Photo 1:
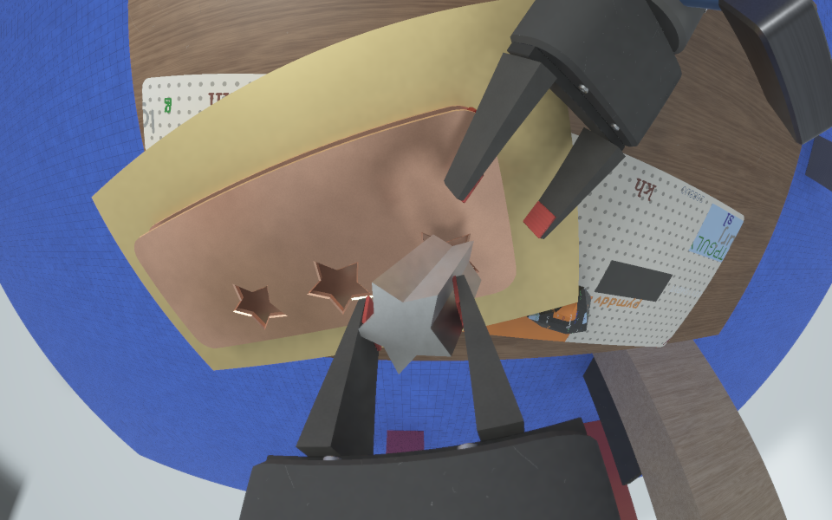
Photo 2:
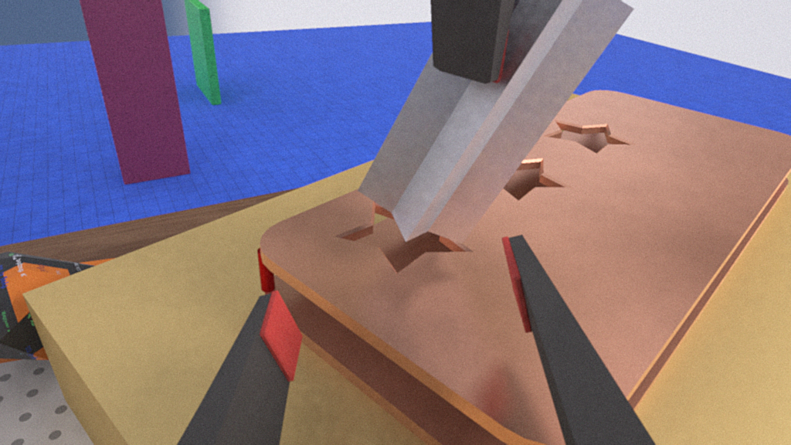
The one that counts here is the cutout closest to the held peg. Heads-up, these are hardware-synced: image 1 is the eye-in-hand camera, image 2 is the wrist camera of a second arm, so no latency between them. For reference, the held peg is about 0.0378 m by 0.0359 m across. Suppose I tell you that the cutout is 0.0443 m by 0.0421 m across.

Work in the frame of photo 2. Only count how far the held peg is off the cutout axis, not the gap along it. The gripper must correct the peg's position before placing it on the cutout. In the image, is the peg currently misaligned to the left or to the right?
To the right

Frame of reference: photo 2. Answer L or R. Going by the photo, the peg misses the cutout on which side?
R

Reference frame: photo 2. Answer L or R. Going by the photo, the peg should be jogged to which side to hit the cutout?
L

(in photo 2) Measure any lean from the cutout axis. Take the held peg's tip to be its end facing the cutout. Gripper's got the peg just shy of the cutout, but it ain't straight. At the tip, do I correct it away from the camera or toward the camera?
Toward

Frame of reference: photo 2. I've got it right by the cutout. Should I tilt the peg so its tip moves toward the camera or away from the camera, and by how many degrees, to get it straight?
Tip toward the camera, 3.4°

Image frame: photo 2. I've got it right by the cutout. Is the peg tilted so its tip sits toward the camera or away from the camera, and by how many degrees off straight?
Tip away from the camera, 3.4°

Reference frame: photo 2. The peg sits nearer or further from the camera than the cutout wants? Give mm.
Nearer, 8 mm.

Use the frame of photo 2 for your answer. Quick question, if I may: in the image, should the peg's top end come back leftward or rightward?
It should come back 24.0° leftward.
